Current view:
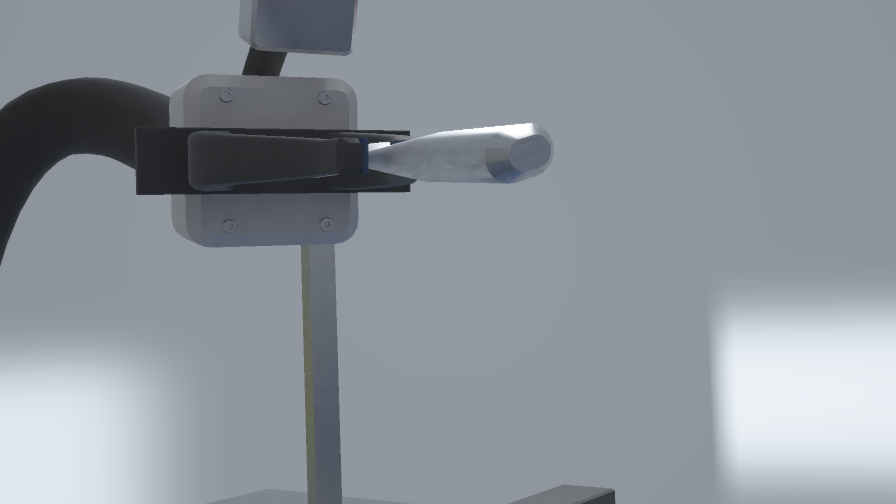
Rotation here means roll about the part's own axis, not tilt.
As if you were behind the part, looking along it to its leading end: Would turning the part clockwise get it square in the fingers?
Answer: No

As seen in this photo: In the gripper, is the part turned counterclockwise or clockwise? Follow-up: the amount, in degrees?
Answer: Counterclockwise, 15°

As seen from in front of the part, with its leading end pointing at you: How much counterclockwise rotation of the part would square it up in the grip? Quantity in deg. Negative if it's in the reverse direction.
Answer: -15

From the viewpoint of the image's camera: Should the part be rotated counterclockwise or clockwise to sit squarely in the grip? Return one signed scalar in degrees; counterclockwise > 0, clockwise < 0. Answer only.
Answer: -15
